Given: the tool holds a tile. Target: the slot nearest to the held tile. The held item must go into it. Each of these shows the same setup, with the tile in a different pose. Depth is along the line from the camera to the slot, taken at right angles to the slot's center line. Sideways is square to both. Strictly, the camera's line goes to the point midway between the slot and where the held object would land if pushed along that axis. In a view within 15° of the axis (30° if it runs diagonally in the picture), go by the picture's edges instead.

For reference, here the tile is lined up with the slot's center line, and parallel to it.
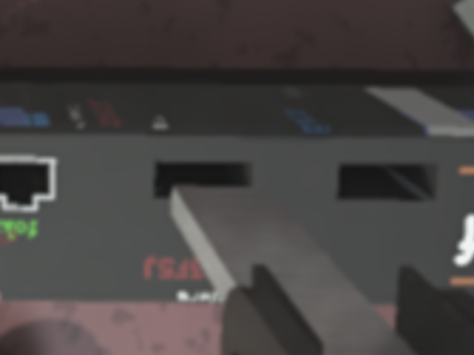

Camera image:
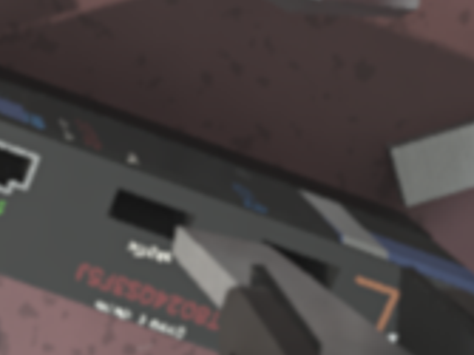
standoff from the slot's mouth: 50.8 mm

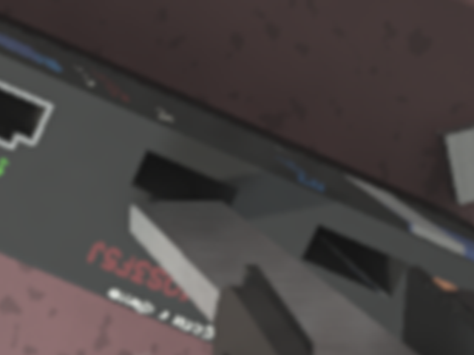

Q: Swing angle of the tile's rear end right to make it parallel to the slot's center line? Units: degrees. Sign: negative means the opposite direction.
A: -4
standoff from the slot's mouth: 2.2 mm

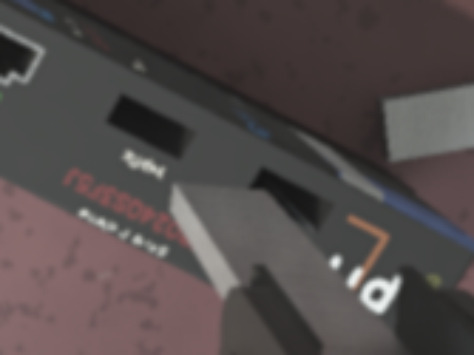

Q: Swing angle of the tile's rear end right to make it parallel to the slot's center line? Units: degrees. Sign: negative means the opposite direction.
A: 2
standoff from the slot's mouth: 41.9 mm

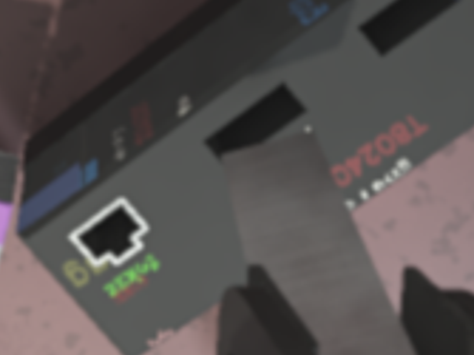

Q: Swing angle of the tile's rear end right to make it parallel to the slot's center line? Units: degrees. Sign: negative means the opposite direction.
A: 2
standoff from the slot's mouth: 12.3 mm

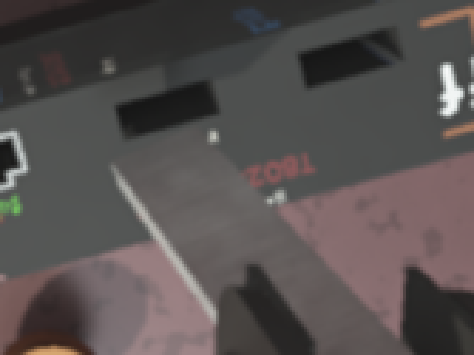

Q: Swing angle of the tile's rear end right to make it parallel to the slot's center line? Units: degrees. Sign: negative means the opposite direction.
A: -8
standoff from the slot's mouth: 11.9 mm
